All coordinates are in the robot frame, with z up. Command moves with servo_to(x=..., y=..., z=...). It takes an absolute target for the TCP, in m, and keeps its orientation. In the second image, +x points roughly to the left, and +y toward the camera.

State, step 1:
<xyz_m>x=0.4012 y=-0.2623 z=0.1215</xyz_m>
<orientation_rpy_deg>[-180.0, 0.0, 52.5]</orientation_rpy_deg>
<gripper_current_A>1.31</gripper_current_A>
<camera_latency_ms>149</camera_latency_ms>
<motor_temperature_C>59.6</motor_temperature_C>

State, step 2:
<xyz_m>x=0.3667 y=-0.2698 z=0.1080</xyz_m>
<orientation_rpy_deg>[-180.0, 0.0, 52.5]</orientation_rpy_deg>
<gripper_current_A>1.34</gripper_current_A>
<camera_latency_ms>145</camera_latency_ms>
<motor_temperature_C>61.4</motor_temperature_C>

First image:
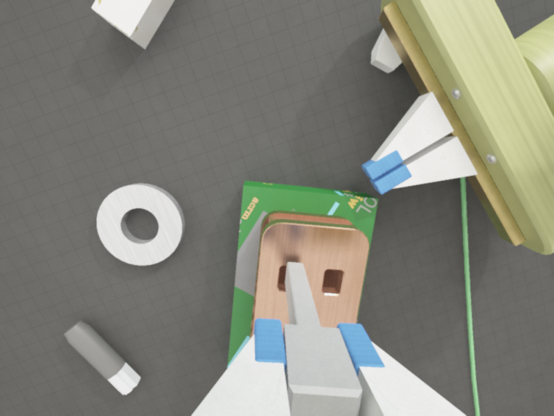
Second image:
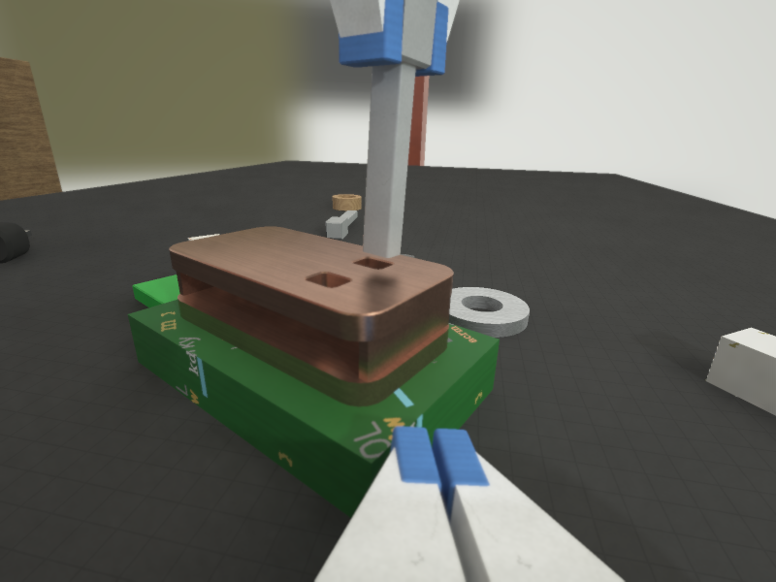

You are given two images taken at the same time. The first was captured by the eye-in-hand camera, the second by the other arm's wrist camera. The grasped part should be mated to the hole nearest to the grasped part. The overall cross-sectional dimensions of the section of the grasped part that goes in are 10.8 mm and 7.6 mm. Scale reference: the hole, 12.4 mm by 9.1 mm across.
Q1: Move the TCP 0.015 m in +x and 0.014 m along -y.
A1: servo_to(x=0.3817, y=-0.2838, z=0.1080)
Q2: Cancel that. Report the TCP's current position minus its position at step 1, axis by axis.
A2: x=-0.0345 y=-0.0075 z=-0.0135
